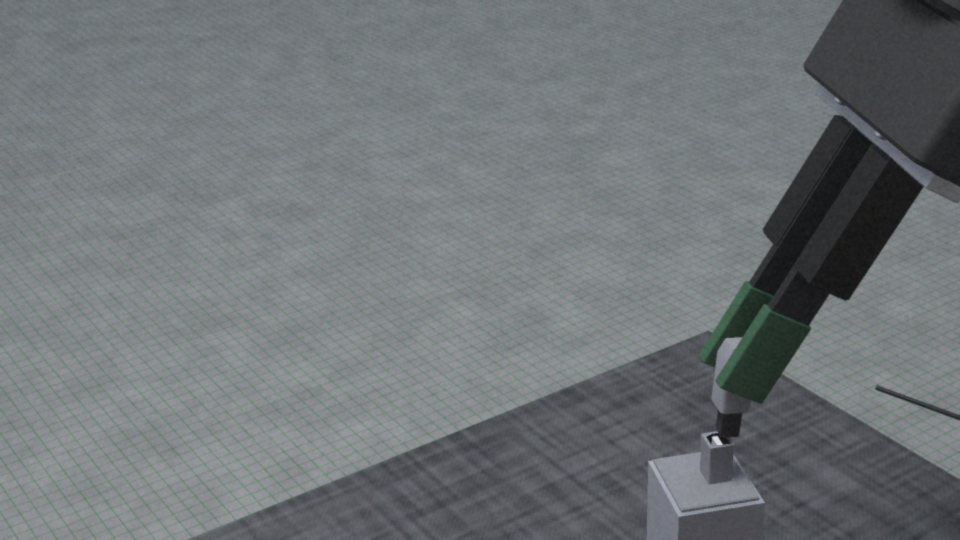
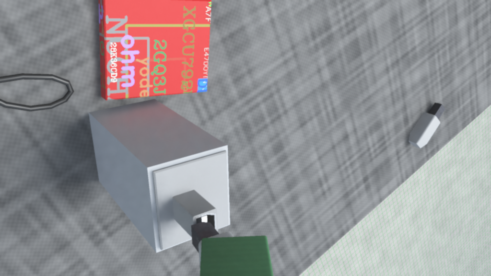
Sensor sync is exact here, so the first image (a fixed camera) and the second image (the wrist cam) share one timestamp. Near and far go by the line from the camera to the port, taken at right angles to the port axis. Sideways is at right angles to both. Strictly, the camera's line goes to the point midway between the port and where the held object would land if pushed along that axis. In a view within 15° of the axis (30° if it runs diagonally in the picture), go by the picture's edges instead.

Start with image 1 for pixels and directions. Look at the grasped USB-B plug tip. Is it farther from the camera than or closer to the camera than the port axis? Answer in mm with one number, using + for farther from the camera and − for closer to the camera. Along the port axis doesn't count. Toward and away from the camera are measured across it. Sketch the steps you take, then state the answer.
Image 1: tip at (726, 432), port at (717, 439)
Image 2: tip at (200, 231), port at (205, 224)
Let g be the gap along the axis, d the offset away from image 1's camera, and s the offset to the right in image 1
s ≈ 3.4 mm
In image 1 it looks 2.9 mm out along the axis: 0.83 g + 0.56 d = 2.9
In image 2 it looks 2.9 mm across the axis (down is positive): 0.83 d + 0.55 s = 2.9
Solving: g = 2.7 mm, d = 1.2 mm
So: 1.2
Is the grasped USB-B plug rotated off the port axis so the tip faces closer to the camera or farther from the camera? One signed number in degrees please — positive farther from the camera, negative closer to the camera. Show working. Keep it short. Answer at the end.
If it were straight, the grasped USB-B plug would be seen about 56° from end-on
It's seen about 60° from end-on
Its tail end leans 60 - 56 = 4° farther from the camera, so its tip points closer to the camera
So: -4
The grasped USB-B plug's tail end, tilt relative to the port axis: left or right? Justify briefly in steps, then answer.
Tip at (726, 432)
10 mm back along its center line: (729, 410)
If it were straight, that would be at (727, 410)
The difference has a component of 2.0 px right
At about 2.61 px/mm, that's 2.0 / 2.61 = 0.8 mm
Its tail end leans asin(0.8 / 10) = 5° that way, so its tip points left
So: Right
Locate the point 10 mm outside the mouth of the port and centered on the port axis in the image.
(718, 417)
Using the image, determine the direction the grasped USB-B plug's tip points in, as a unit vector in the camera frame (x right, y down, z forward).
[-0.05, 0.90, 0.42]
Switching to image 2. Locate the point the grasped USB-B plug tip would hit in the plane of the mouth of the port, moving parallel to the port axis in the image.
(197, 227)
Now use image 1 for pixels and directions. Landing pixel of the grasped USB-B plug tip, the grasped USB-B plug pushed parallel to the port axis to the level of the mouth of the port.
(726, 438)
